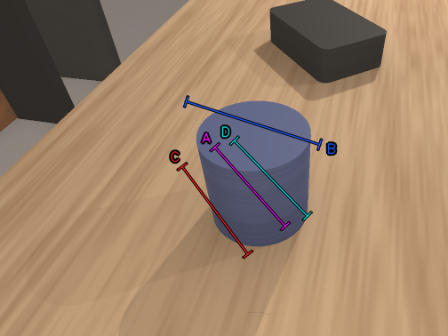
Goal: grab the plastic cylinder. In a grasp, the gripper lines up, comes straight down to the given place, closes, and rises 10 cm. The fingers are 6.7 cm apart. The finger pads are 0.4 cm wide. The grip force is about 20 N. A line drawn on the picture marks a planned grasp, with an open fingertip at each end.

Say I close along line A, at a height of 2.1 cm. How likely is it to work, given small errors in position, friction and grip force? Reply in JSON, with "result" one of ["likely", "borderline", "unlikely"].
{"result": "likely"}
